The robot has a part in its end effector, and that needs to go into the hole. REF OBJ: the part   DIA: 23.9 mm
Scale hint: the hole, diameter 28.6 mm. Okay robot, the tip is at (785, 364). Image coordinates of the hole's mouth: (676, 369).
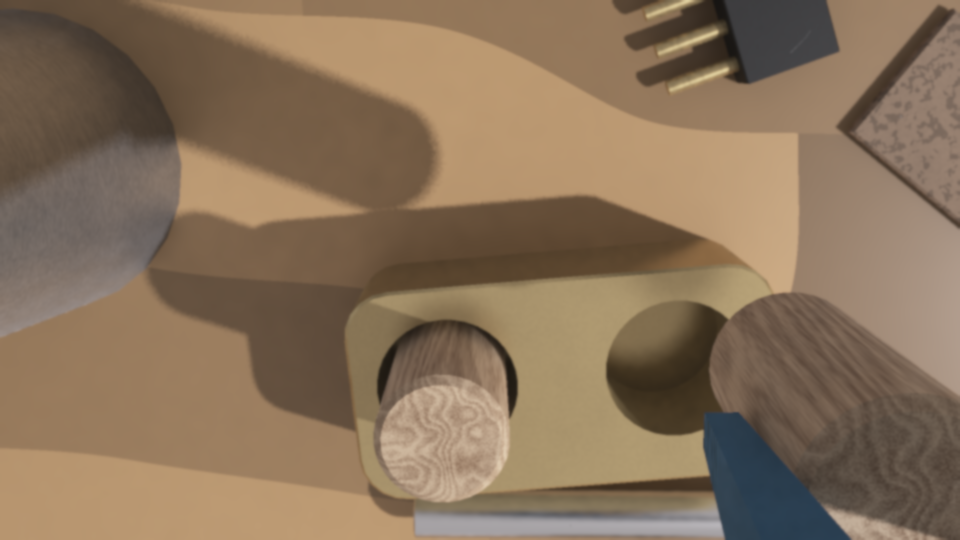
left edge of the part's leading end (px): (717, 363)
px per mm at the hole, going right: 5.0
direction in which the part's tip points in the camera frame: [0.08, -0.18, 0.98]
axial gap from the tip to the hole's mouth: 38 mm
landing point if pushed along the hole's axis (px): (723, 302)
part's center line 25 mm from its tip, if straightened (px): (845, 425)
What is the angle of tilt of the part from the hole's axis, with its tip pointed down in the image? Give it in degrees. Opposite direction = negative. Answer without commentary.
3
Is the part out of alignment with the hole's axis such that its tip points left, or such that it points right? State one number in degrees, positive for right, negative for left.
4
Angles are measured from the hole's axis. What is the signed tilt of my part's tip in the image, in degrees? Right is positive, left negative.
4°
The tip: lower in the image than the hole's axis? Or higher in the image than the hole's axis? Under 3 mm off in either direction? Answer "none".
higher
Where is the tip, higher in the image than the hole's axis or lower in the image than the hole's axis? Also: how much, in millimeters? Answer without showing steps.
14 mm higher
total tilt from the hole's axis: 5°
